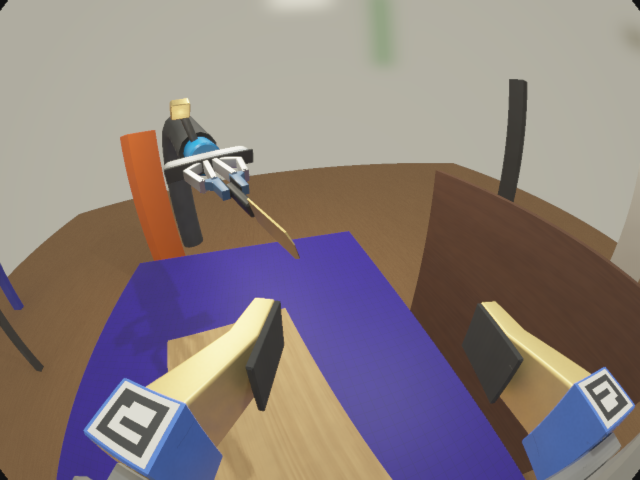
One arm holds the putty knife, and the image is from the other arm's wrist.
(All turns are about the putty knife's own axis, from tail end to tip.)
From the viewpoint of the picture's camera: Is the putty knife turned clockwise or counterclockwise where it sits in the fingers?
counterclockwise
